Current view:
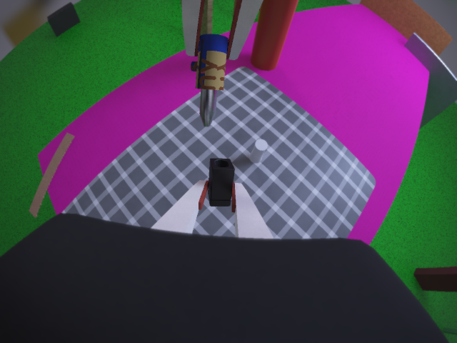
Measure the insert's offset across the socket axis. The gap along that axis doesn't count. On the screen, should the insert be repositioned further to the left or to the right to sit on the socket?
It should be repositioned further to the right.
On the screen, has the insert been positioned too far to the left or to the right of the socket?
It has been positioned too far to the left.
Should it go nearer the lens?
No
